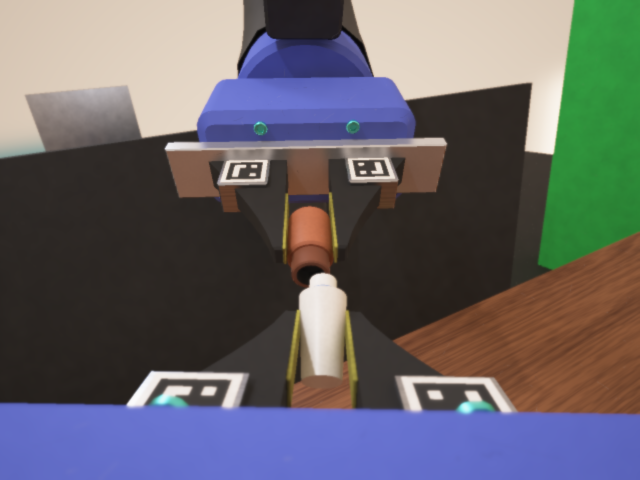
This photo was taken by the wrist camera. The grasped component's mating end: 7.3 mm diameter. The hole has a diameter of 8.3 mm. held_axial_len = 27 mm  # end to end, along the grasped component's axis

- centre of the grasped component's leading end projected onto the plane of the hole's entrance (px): x=322, y=268
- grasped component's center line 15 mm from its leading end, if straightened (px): x=325, y=325
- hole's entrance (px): x=310, y=275

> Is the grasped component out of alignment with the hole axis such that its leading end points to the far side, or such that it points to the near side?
near side

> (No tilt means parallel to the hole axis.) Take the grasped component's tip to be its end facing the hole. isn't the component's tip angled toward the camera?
yes
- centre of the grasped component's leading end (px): x=323, y=280
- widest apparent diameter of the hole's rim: 29 px
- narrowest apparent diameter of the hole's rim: 20 px
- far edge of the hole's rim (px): x=311, y=285
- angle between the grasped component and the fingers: 35°
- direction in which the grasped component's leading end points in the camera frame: [0.02, -0.78, 0.63]

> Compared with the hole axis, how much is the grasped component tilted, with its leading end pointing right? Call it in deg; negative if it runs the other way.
+3

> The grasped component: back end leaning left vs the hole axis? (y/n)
yes

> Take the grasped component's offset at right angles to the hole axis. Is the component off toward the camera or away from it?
toward

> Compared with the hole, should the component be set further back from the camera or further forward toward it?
Further back
